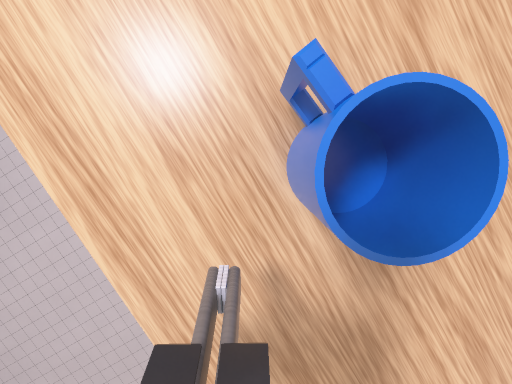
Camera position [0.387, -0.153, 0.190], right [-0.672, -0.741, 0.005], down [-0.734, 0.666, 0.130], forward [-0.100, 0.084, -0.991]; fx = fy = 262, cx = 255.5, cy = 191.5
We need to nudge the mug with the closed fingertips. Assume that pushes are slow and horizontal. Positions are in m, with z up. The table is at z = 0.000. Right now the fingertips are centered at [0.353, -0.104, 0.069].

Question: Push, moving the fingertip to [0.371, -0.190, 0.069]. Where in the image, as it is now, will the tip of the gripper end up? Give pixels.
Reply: [339, 126]

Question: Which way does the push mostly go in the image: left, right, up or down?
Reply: up

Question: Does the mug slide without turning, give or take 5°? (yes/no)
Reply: no

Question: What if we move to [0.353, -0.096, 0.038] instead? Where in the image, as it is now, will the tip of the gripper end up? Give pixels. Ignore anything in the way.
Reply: [221, 262]

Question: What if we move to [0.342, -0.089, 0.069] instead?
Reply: [219, 313]
